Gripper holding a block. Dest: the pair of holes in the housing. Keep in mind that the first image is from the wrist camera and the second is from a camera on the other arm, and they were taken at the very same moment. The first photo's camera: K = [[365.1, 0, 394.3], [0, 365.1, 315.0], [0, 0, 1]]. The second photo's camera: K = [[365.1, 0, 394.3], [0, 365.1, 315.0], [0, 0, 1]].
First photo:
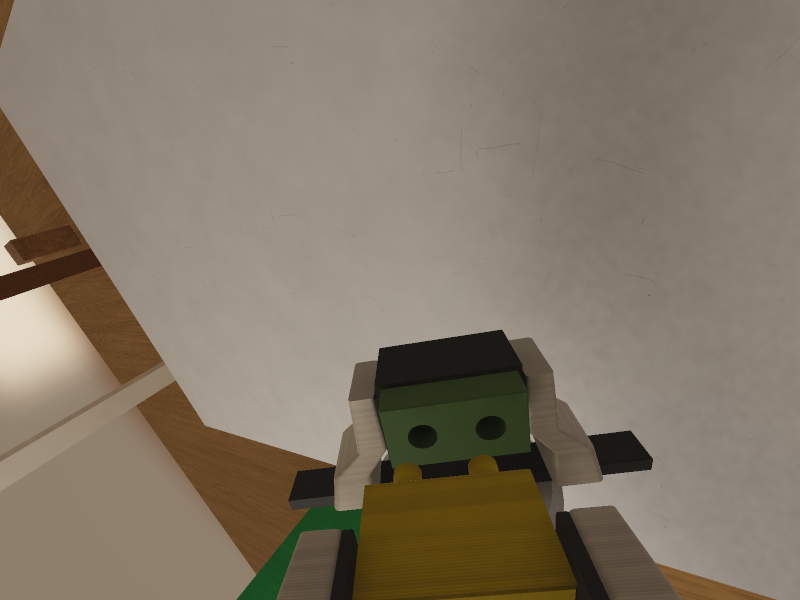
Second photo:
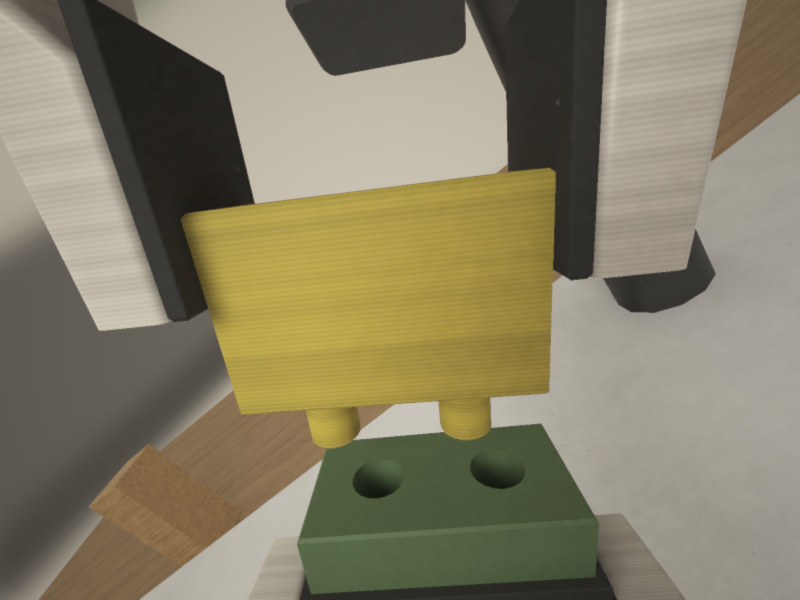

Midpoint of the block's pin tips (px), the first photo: (444, 467)
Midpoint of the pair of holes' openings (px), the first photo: (456, 432)
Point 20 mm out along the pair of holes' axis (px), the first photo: (469, 499)
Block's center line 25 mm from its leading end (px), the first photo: (460, 581)
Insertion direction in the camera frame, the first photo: [0.03, -0.39, 0.92]
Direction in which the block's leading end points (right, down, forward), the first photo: [0.01, -0.40, 0.91]
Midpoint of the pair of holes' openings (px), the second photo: (437, 472)
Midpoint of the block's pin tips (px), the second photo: (400, 430)
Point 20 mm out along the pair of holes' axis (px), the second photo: (423, 349)
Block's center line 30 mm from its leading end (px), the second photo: (369, 199)
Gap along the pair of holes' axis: 9 mm
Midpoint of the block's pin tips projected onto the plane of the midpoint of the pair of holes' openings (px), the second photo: (408, 484)
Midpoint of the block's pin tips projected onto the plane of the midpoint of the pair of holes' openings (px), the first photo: (440, 440)
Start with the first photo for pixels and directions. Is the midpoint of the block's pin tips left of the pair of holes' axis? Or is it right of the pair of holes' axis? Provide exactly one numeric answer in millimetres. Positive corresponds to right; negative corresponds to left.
-4
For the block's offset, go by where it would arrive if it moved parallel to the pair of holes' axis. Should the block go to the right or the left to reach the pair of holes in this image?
The right
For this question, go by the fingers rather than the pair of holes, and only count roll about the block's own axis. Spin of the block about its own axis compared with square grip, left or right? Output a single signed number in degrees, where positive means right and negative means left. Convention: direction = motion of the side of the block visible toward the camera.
0
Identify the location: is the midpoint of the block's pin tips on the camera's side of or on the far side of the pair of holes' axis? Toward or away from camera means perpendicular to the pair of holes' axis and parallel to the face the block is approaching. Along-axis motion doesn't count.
Far side
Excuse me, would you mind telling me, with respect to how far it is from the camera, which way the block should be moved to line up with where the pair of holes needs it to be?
Nearer the camera
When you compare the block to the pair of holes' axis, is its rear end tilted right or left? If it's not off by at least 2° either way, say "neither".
neither
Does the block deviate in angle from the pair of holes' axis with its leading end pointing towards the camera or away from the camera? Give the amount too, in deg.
Towards, 1°
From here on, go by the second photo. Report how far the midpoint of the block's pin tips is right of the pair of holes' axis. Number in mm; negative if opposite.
-4
